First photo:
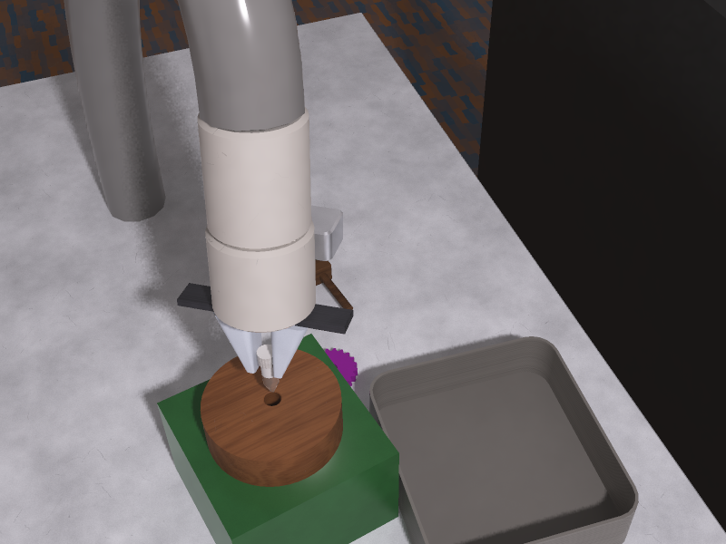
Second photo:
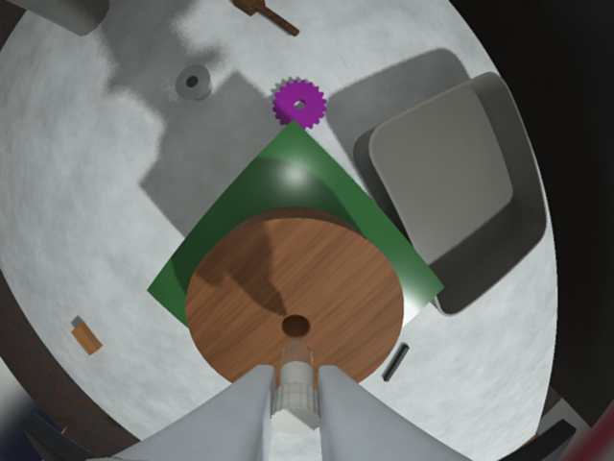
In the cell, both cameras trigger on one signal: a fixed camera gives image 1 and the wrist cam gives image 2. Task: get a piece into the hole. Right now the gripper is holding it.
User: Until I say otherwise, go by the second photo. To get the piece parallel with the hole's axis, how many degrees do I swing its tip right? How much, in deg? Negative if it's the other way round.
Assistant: -1
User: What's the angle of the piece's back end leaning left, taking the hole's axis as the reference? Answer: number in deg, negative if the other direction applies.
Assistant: 1
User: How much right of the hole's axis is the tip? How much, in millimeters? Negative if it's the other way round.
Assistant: 1
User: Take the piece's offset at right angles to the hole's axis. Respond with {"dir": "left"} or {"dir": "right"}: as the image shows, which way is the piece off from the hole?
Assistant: {"dir": "right"}
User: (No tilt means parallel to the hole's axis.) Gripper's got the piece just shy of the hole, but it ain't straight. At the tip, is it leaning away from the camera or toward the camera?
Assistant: Away
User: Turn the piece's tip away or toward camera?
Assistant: toward
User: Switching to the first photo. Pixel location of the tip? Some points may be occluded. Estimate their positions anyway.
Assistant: (272, 390)
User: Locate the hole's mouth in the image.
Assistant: (272, 398)
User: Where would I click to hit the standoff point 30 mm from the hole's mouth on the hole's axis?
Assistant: (268, 372)
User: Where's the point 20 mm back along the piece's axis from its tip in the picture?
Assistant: (269, 372)
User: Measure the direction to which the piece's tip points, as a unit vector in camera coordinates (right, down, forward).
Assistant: [0.03, 0.73, 0.68]
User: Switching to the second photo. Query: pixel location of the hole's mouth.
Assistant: (295, 327)
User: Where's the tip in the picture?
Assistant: (297, 339)
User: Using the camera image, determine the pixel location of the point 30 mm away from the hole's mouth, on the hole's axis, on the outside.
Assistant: (295, 375)
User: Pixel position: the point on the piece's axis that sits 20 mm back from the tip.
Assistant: (296, 372)
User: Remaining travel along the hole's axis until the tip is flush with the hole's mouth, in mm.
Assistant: 9 mm
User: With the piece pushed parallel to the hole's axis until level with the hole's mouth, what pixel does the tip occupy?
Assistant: (297, 326)
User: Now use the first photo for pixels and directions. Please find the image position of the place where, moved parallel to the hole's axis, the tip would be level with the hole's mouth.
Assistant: (273, 398)
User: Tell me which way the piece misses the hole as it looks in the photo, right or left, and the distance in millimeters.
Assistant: Right, 1 millimeter
